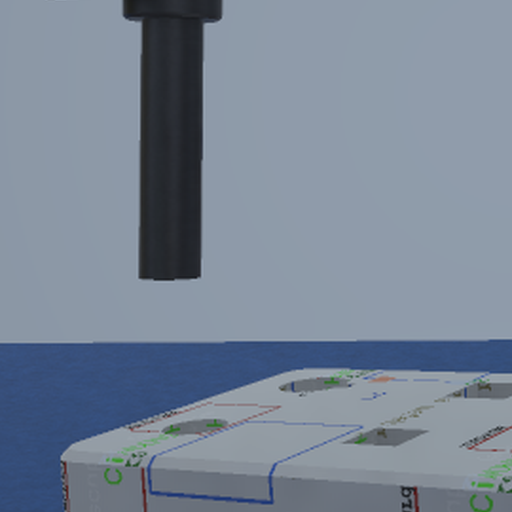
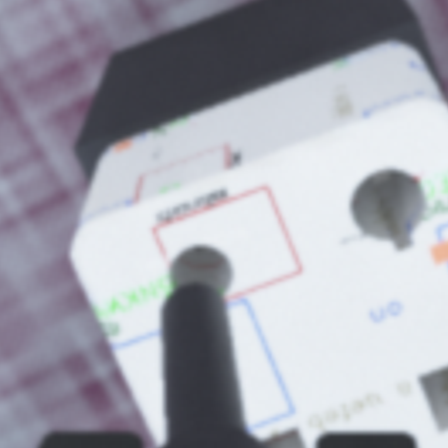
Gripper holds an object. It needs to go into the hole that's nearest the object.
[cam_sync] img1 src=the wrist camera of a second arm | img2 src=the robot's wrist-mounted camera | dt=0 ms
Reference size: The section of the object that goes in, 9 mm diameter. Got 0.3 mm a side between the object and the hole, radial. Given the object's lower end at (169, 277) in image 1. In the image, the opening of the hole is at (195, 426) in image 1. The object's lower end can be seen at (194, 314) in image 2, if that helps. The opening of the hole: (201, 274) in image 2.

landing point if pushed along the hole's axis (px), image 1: (180, 423)
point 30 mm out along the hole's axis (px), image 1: (180, 221)
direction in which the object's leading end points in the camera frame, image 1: [0.00, 1.00, -0.03]
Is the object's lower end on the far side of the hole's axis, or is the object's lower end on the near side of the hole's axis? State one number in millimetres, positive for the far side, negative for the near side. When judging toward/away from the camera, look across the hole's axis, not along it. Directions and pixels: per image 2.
-4
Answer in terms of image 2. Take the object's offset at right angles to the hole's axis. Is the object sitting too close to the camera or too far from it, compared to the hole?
Too close
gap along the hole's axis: 22 mm
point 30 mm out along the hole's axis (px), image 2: (194, 372)
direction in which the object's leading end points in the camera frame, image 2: [-0.14, -0.29, 0.95]
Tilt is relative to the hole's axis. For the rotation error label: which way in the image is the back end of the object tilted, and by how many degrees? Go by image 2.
Right, 5°
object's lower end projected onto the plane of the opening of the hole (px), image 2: (199, 249)
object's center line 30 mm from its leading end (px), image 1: (172, 74)
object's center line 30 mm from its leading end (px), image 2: (207, 441)
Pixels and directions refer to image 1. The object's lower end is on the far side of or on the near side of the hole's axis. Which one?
far side
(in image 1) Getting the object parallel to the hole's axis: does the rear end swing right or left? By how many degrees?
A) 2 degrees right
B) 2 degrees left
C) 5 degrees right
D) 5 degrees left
D
